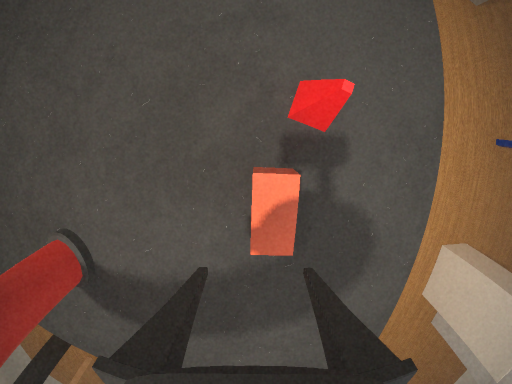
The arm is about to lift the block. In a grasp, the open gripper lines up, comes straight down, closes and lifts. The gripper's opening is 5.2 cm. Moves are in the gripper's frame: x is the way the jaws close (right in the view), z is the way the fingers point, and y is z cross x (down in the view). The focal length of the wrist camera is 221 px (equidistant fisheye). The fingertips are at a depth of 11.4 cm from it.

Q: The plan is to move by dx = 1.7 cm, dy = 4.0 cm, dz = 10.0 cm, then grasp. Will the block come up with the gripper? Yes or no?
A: No

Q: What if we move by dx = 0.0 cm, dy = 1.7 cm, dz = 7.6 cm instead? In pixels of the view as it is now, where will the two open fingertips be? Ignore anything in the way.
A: (226, 239) and (285, 239)

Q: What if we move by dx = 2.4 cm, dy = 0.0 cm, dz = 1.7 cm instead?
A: (252, 256) and (335, 254)

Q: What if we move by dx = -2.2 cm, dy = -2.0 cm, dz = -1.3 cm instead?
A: (155, 245) and (265, 250)

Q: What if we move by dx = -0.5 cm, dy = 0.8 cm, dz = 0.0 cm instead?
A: (200, 281) and (292, 283)
